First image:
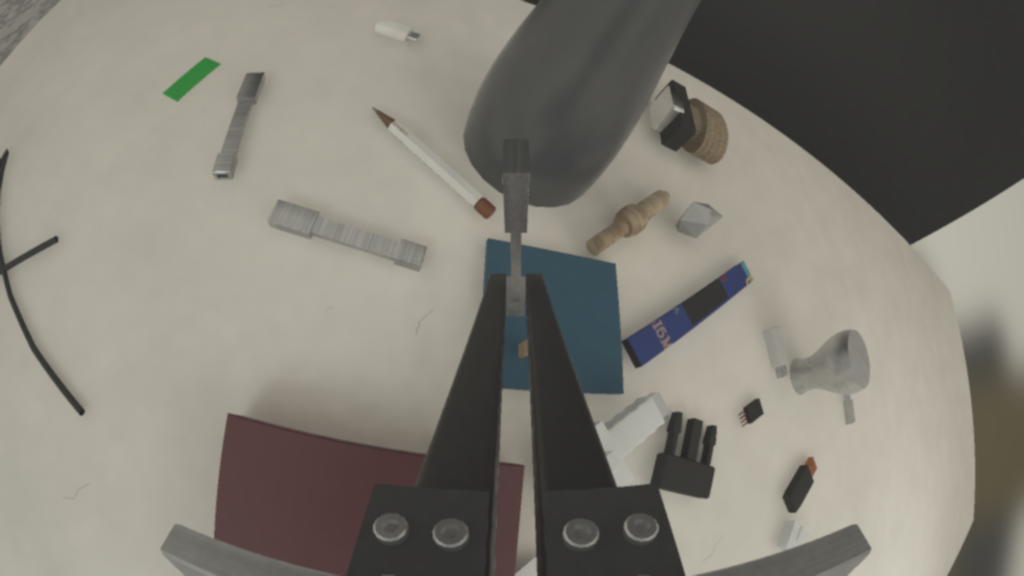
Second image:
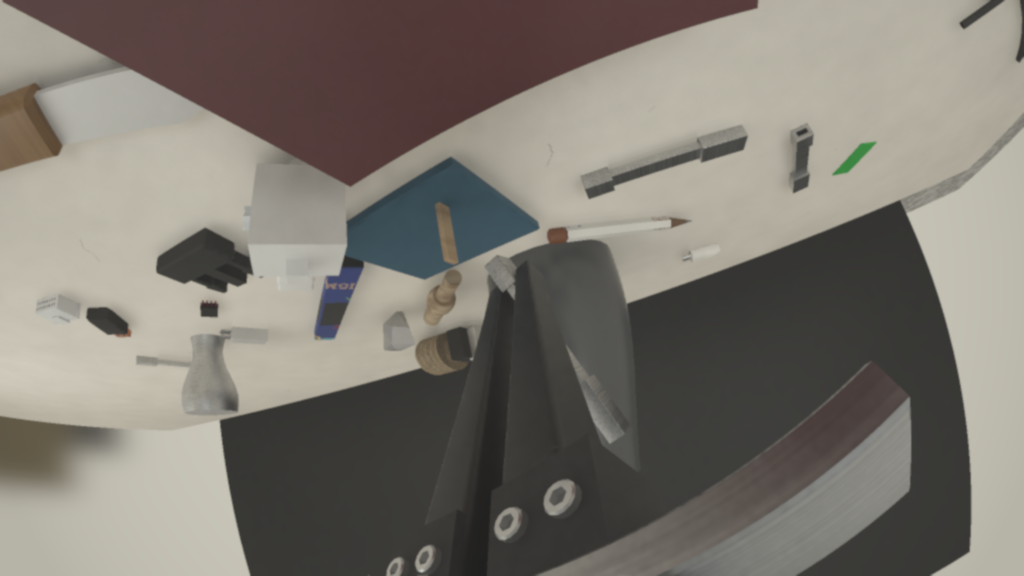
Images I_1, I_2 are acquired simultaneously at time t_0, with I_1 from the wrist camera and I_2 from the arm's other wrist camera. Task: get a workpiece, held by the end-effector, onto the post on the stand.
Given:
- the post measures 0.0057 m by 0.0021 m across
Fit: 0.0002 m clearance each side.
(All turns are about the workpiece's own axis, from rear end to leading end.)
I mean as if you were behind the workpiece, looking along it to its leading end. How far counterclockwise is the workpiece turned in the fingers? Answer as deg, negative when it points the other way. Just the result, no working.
0
